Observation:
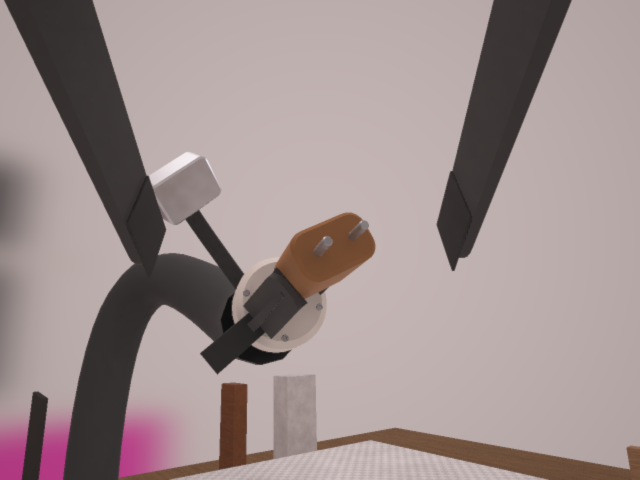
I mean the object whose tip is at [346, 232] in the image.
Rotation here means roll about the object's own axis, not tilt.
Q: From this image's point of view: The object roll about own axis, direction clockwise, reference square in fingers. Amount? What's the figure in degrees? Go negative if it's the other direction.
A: 14
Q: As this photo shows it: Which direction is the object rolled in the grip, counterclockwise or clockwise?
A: clockwise
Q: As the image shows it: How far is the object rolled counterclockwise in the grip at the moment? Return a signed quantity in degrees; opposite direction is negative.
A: -14
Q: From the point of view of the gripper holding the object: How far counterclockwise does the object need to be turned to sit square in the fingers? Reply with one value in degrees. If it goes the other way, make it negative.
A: -14
